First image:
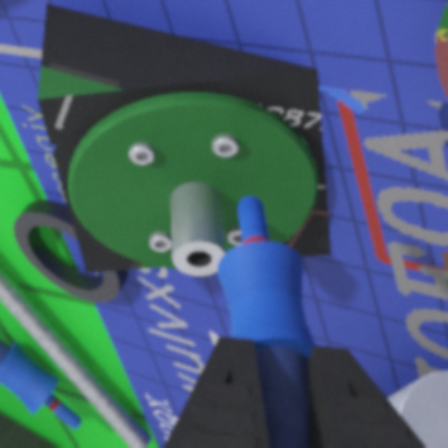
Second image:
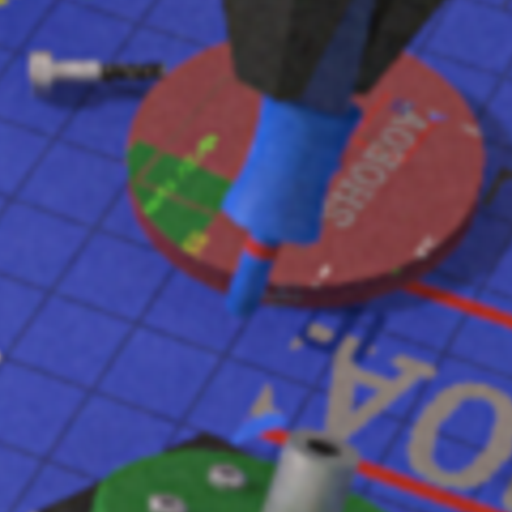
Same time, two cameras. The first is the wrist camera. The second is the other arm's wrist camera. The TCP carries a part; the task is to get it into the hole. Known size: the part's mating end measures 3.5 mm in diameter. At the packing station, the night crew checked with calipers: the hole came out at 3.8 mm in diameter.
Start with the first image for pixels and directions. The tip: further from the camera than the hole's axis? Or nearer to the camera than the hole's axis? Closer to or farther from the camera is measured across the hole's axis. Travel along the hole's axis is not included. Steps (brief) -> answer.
The first image: tip at [249, 202], hole at [199, 259]
The second image: tip at [239, 312], hole at [324, 448]
Let g be the gap along the axis, d the offset away from the first image's camera, and s the offset to the right in the first image
s ≈ 7.9 mm
In the first image it looks -7.4 mm out along the axis: 0.78 g + 0.63 d - 0.02 s = -7.4
In the second image it looks -13.5 mm across the axis (right is positive): 0.91 d + 0.41 s = -13.5
Solving: g = 5.6 mm, d = -18.4 mm
Answer: nearer

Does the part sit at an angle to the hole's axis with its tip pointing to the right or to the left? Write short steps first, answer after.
Tip at [249, 202]
30 mm back along its center line: [280, 400]
If it were straight, that would be at [271, 397]
The difference has a component of 8.6 px to the right
At about 8.73 px/mm, that's 8.6 / 8.73 = 1.0 mm
Its back end leans asin(1.0 / 30) = 2° that way, so its tip points to the left
Answer: left

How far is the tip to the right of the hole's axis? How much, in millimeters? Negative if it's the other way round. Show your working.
Tip at [249, 202], hole at [199, 259]
Gap along the axis ≈ 5.5 mm
Pushed straight in, it lands at [246, 173]
Its miss has a component of 54.4 px to the right
Scale that way ≈ 6.86 px/mm
Offset = 54.4 / 6.86 = 7.9 mm
Answer: +7.9
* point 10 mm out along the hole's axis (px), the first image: [202, 313]
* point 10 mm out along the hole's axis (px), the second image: [352, 364]
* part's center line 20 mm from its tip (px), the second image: [298, 145]
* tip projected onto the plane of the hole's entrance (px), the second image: [225, 357]

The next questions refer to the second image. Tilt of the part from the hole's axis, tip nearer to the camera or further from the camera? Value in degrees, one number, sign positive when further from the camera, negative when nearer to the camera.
-1

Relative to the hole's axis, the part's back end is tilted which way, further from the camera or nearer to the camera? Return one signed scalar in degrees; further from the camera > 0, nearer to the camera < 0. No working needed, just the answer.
+1
